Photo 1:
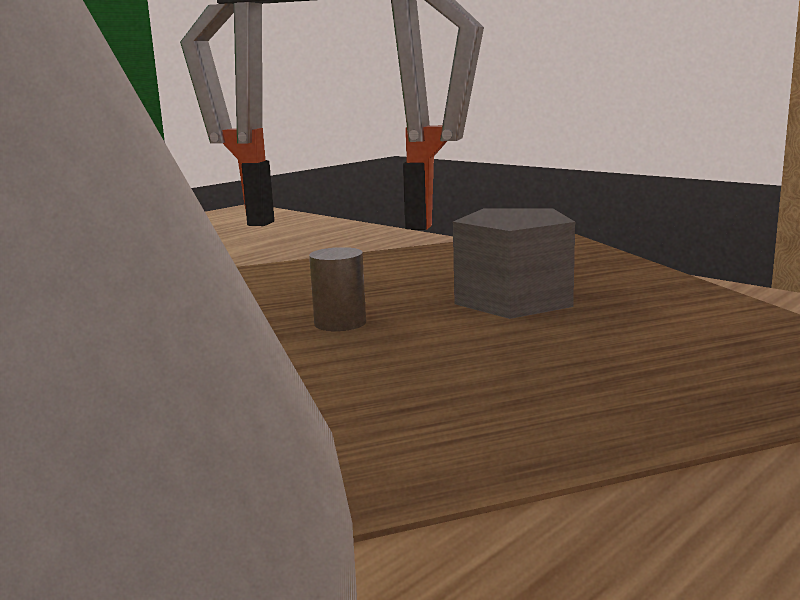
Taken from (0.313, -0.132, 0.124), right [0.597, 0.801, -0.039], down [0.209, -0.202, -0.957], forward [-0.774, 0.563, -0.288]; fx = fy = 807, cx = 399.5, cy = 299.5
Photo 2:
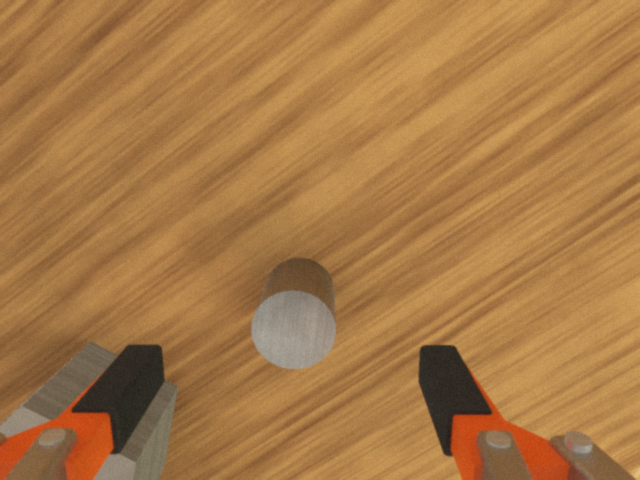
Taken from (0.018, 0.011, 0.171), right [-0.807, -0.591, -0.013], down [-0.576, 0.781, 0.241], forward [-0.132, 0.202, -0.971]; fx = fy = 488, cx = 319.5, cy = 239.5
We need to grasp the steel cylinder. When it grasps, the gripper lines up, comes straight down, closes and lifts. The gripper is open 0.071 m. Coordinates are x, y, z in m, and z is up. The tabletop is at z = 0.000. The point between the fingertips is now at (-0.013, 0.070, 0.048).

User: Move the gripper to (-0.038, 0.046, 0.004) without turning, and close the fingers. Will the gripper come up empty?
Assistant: Yes
